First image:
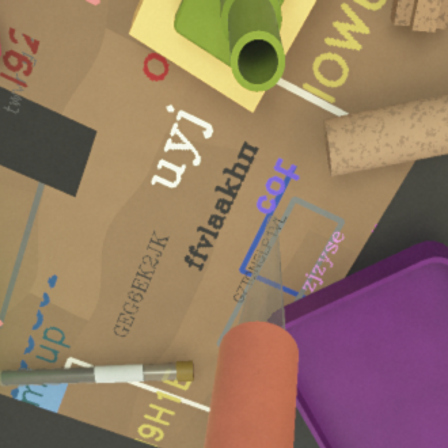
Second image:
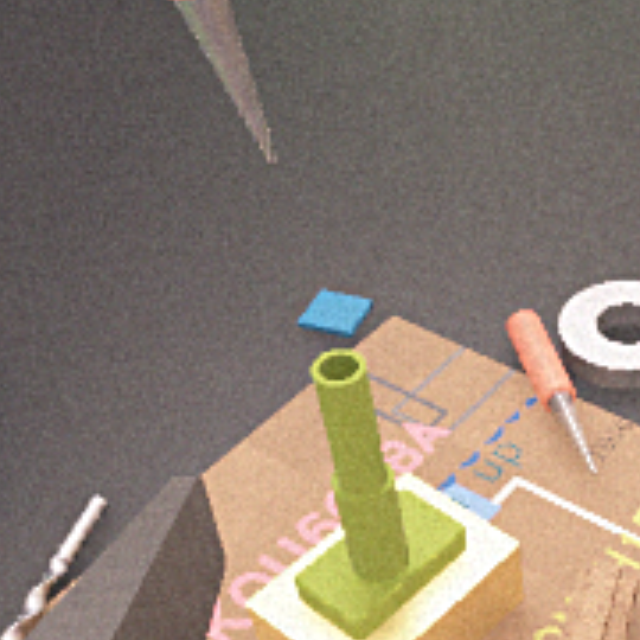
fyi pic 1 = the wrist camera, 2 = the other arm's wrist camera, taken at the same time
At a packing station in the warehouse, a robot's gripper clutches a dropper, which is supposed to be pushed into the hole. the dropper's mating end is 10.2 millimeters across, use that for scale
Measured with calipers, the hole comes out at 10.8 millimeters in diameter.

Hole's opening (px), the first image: [257, 62]
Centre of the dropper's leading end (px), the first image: [272, 219]
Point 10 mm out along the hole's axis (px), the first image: [259, 73]
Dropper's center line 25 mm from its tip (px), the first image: [265, 290]
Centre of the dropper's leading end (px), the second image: [272, 160]
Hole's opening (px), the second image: [338, 367]
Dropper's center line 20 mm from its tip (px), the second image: [238, 81]
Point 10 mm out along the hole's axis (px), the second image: [332, 338]
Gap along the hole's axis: 70 mm
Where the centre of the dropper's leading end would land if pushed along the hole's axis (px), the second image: [327, 396]
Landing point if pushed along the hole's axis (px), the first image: [258, 108]
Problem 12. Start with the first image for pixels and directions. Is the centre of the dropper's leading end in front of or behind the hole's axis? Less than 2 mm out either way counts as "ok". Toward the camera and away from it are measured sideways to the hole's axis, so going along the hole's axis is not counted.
Behind
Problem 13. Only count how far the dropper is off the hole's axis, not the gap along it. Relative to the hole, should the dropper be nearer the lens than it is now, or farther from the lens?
Nearer
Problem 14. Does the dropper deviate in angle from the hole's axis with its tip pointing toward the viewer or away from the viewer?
Toward
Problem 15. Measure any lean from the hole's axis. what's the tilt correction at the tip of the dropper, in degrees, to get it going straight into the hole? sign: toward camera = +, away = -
-6°
